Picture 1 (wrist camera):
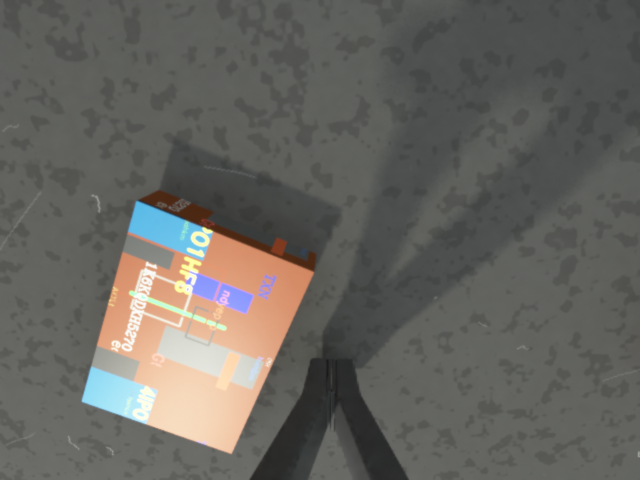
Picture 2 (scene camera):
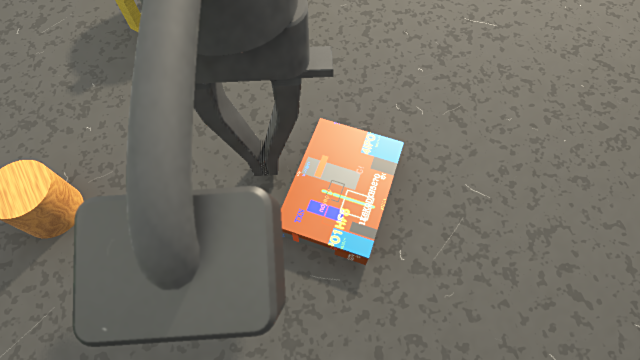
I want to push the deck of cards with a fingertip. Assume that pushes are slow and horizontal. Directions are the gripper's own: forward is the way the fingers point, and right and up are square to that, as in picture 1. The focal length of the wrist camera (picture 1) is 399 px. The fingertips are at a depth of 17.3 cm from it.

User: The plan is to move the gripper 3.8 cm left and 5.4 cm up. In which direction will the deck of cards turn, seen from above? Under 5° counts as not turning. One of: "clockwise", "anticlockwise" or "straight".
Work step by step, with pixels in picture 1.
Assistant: The push goes from (331, 377) to (236, 260).
In picture 1, it goes mostly up.
The center of mass is at (197, 328).
The push's line passes right of the center of mass.
Pushing up, right of the center of mass, turns it counterclockwise.
Answer: anticlockwise

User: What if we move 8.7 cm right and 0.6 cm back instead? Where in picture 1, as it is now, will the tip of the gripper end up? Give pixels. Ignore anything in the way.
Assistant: (542, 391)

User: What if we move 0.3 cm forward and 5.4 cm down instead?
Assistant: (330, 465)
